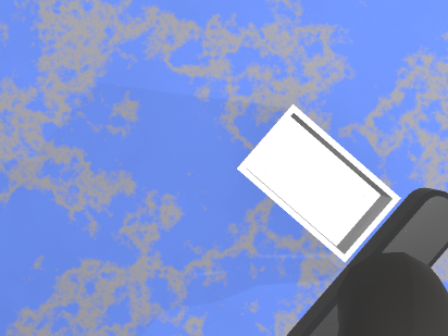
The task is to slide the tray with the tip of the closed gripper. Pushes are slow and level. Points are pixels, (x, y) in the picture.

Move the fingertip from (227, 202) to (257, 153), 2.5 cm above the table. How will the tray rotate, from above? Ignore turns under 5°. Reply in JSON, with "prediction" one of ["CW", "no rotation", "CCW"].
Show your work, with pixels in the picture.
In the picture, it goes mostly up.
The center of mass is at (315, 181).
The push's line passes left of the center of mass.
Pushing up, left of the center of mass, turns it clockwise.
Answer: {"prediction": "CW"}
